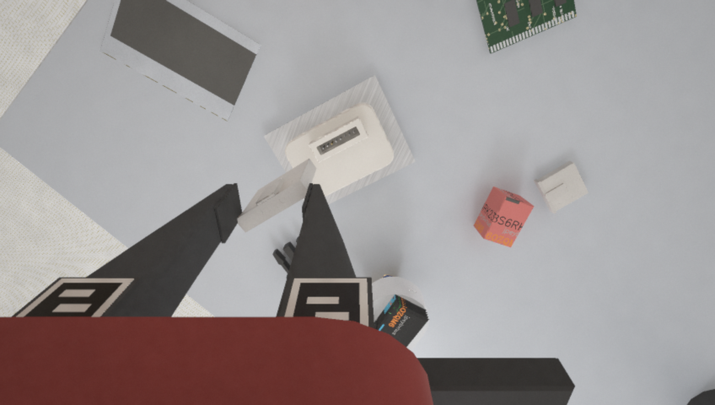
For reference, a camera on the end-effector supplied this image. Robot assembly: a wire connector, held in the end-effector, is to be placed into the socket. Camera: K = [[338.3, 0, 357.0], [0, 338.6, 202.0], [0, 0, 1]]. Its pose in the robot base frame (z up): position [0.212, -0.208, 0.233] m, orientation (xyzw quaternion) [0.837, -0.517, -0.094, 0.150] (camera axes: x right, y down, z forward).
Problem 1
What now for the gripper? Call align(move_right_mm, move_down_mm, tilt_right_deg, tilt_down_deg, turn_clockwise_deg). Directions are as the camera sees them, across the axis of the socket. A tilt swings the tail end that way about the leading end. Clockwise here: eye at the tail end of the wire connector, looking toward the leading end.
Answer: align(17.8, -4.1, 0, -4, 4)
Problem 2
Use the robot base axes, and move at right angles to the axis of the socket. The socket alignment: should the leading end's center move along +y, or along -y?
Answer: -y
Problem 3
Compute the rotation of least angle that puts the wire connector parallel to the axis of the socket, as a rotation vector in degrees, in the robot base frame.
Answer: [-2, 4, 0]
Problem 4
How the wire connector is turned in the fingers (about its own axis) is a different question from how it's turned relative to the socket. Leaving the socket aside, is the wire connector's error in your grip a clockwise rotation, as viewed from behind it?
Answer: No
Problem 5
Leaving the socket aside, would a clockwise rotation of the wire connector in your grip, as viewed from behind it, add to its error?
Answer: No
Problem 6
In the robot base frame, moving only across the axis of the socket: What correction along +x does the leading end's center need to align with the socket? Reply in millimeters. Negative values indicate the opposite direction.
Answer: 12
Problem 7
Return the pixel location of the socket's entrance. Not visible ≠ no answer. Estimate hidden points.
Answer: [338, 141]
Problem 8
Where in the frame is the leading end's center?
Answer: [286, 179]
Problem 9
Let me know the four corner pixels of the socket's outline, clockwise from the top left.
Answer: [316, 147], [356, 126], [360, 134], [320, 155]
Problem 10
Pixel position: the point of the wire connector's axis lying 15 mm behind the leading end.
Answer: [279, 193]
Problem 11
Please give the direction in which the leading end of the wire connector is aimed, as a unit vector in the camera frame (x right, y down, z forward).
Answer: [0.01, -0.42, 0.91]
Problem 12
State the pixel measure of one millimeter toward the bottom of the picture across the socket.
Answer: 1.7
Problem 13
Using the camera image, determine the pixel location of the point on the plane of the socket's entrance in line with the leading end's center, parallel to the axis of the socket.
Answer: [308, 147]
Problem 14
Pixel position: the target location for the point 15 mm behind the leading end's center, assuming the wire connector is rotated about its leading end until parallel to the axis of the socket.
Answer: [279, 191]
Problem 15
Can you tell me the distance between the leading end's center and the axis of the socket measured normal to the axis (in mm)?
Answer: 18
